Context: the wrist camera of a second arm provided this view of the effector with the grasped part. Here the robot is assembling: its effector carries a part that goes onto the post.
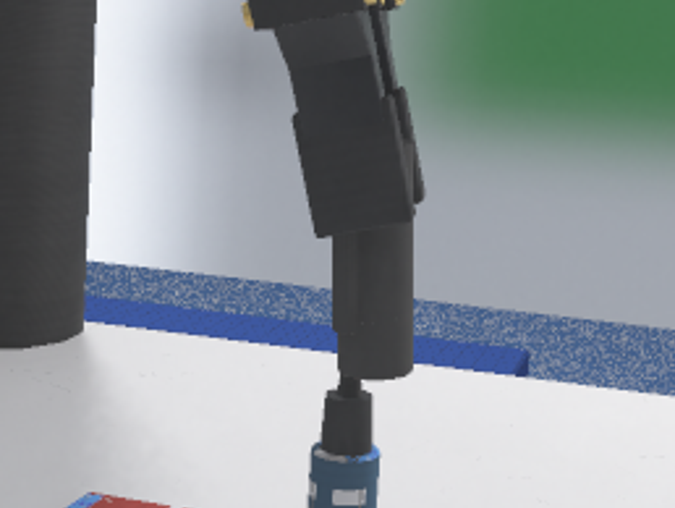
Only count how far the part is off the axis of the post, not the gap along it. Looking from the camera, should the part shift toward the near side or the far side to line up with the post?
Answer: Far side

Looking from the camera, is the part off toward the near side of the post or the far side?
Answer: Near side

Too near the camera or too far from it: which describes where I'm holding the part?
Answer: Too near the camera.

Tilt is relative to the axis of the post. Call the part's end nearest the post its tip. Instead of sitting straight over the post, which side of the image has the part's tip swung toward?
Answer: Right

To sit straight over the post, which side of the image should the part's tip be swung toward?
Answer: Left

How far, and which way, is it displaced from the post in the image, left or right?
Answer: 5 mm right

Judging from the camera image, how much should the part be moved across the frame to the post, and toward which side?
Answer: 5 mm toward the left

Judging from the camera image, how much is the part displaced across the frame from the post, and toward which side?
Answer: 5 mm toward the right
